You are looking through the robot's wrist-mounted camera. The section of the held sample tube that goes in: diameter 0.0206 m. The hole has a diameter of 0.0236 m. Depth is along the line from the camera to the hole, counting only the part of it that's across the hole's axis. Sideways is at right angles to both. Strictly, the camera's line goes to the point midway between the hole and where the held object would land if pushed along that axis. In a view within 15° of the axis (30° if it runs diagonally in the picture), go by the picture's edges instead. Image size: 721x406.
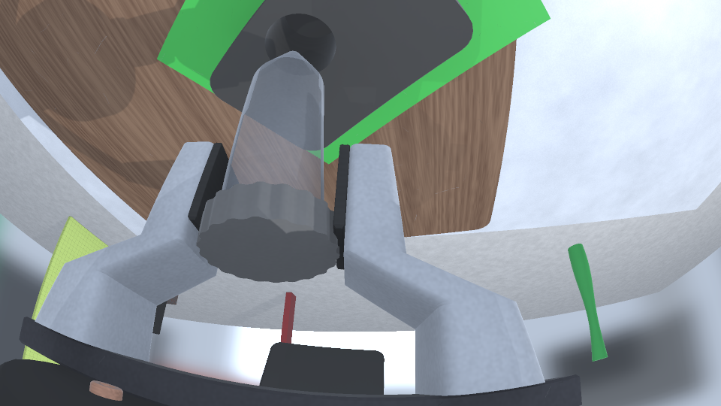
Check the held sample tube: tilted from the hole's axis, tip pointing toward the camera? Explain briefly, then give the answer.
If it were straight, the held sample tube would be seen about 32° from end-on
It's seen about 29° from end-on
Its rear end leans 32 - 29 = 3° toward the camera, so its tip points away from the camera
=> No
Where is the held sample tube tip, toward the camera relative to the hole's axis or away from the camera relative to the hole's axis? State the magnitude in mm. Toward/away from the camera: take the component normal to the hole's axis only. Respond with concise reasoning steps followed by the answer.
Tip at (292, 57), hole at (299, 46)
Gap along the axis ≈ 2.7 mm
Pushed straight in, it lands at (294, 53)
Its miss has a component of 9.1 px away from the camera
Scale that way ≈ 2.59 px/mm
Offset = 9.1 / 2.59 = 3.5 mm
=> Away, 3.5 mm
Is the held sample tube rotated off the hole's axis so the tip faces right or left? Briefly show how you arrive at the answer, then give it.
Tip at (292, 57)
50 mm back along its center line: (275, 173)
If it were straight, that would be at (253, 175)
The difference has a component of 20.5 px right
At about 4.61 px/mm, that's 20.5 / 4.61 = 4.4 mm
Its rear end leans asin(4.4 / 50) = 5° that way, so its tip points left
=> Left
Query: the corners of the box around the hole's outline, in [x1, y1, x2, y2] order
[264, 13, 335, 75]
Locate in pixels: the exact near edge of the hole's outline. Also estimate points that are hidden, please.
(312, 15)
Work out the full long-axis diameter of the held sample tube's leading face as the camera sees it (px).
16 px
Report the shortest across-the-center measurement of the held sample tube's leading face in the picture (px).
13 px
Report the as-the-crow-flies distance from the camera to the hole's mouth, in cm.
10.8 cm
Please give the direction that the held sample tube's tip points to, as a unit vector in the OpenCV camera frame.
[-0.08, -0.81, 0.58]
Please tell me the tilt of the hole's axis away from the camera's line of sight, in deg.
29°
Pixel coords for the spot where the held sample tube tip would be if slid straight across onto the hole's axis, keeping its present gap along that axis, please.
(298, 49)
